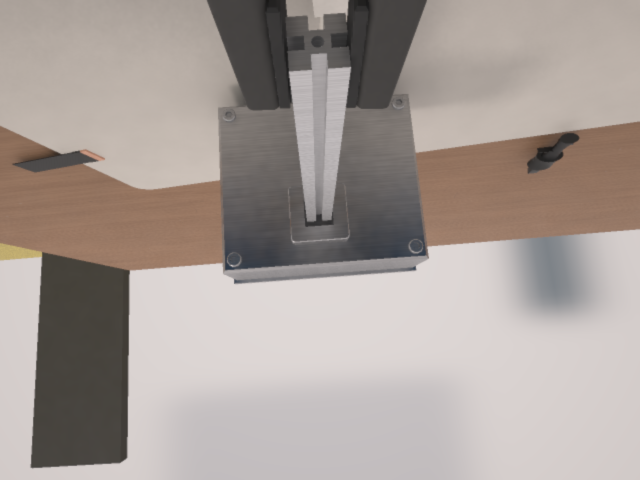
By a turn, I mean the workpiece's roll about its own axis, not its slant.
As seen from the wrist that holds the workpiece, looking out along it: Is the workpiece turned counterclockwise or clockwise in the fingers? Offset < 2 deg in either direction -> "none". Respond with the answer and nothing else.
counterclockwise

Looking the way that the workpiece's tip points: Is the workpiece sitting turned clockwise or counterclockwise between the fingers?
counterclockwise

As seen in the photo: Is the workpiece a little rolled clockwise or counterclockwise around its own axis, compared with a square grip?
counterclockwise

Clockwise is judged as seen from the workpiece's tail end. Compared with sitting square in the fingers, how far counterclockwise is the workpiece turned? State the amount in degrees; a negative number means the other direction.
4
